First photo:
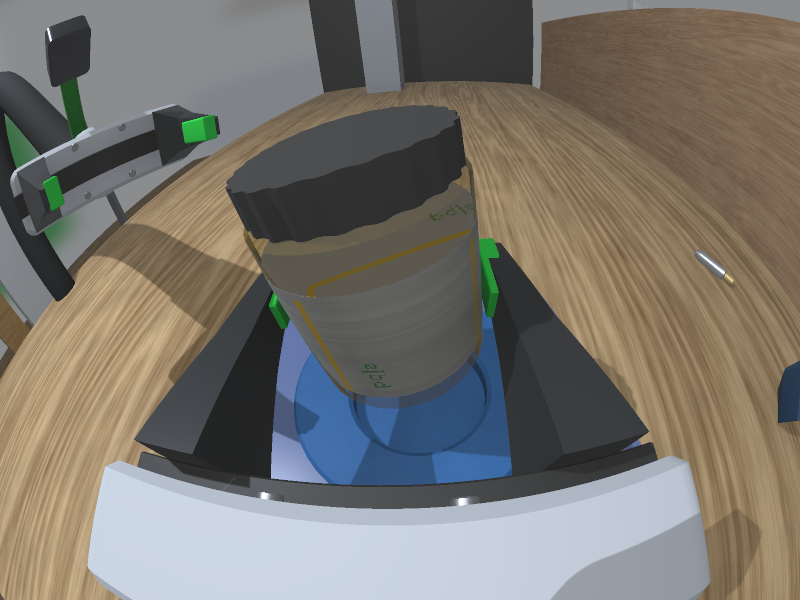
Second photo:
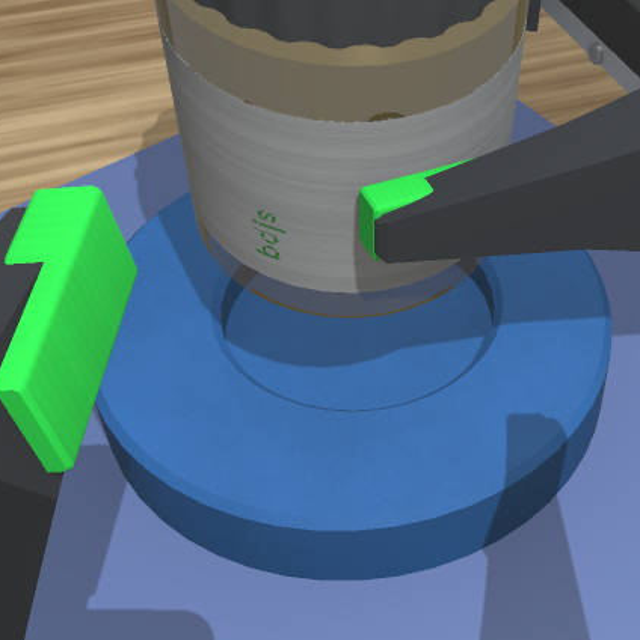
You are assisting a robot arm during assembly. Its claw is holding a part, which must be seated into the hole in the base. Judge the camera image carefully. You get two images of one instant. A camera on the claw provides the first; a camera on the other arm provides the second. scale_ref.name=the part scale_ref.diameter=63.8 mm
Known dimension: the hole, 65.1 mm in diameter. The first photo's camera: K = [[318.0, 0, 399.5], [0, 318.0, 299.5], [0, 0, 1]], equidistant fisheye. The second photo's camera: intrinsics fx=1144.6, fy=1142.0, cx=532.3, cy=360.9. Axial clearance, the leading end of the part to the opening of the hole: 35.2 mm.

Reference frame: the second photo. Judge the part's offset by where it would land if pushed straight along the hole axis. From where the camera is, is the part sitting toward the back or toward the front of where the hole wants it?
front

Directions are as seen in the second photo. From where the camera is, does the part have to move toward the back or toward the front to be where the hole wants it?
back

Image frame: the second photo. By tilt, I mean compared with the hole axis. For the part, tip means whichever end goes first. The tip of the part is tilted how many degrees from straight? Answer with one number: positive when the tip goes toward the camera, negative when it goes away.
-6°

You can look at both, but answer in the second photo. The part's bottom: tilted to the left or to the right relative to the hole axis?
Left

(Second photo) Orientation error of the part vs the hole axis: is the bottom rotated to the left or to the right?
Left

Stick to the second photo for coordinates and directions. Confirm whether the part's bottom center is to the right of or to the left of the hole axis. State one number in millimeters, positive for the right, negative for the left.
-0.3

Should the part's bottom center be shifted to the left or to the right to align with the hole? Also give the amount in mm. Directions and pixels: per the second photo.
Right, 0.3 mm

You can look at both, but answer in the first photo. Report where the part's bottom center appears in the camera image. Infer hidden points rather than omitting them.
(401, 338)

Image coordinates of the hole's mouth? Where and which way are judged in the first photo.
(419, 387)

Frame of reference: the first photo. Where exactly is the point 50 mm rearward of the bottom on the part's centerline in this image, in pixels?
(366, 230)

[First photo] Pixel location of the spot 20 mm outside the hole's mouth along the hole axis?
(417, 364)

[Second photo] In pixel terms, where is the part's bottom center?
(350, 204)

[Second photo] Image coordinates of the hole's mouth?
(358, 298)

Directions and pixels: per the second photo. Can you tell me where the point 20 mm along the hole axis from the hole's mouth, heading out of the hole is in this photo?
(354, 237)

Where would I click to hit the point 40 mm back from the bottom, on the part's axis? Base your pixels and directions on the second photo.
(347, 56)

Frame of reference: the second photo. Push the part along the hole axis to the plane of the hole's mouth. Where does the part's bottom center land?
(358, 317)

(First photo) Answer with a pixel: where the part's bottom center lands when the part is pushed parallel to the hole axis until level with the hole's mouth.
(407, 383)
